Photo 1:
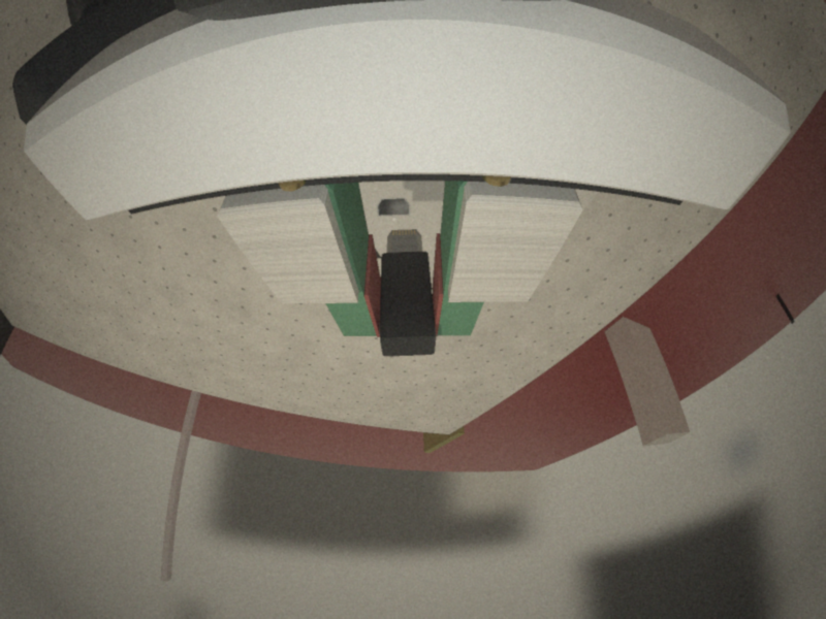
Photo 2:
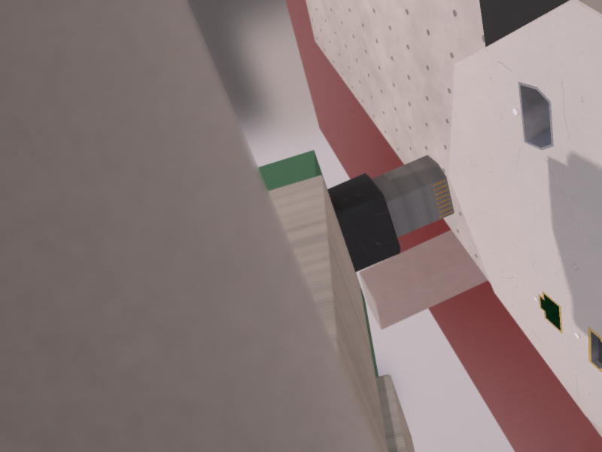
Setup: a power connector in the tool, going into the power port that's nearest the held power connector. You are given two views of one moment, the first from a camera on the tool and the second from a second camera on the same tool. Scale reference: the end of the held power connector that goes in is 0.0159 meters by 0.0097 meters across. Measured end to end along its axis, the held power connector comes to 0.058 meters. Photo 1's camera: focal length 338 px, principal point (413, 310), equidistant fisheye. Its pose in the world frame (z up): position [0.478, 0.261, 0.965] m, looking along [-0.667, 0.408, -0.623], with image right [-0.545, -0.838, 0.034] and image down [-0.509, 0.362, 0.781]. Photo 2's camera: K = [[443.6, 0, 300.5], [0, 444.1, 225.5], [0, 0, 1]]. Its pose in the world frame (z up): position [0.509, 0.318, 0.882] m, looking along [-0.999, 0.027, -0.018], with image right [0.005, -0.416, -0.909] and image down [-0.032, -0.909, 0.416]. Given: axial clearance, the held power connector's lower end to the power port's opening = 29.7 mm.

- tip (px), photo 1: (404, 237)
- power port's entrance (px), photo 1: (393, 206)
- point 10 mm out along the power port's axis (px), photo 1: (393, 217)
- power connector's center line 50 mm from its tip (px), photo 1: (407, 328)
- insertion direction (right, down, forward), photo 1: [-0.03, -0.78, 0.62]
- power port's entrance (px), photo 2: (536, 118)
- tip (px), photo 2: (442, 187)
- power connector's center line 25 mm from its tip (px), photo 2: (353, 225)
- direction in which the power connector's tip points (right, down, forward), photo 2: [0.92, -0.39, -0.03]
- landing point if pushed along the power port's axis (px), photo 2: (544, 140)
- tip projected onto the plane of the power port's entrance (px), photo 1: (403, 202)
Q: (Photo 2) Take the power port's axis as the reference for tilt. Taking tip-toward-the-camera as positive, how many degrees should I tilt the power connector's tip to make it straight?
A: -3 degrees
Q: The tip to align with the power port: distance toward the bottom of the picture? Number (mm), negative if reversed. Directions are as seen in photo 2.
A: -6.1
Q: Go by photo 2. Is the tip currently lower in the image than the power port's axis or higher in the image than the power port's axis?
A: lower
